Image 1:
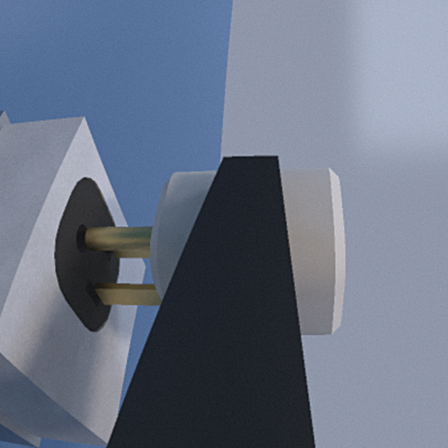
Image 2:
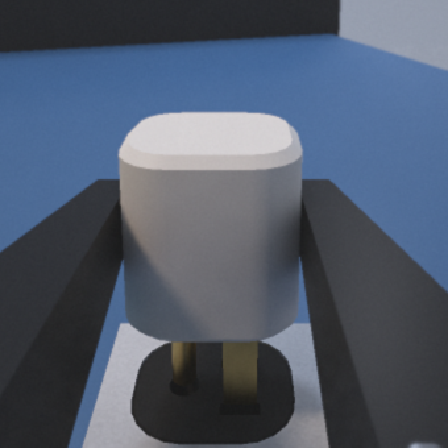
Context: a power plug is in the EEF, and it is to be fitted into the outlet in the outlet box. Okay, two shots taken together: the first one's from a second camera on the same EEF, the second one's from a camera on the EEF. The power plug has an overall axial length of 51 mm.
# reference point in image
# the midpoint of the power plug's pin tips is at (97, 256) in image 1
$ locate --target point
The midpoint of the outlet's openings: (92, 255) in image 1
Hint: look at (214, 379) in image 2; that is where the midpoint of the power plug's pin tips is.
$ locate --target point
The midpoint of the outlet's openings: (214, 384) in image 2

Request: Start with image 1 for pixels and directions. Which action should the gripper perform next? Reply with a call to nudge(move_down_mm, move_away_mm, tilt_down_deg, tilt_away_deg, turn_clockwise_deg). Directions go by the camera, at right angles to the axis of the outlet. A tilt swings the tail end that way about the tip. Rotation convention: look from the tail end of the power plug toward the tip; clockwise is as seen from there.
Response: nudge(0.0, 0.0, 0, 0, 0)
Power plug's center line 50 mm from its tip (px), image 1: (332, 253)
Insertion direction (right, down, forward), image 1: [-1.00, 0.02, 0.03]
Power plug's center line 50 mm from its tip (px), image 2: (212, 139)
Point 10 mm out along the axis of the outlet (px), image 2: (213, 340)
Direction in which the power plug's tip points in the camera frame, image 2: [0.00, 0.98, 0.21]
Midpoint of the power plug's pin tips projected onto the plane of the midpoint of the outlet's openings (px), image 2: (214, 384)
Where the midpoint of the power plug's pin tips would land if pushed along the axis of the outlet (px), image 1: (92, 256)
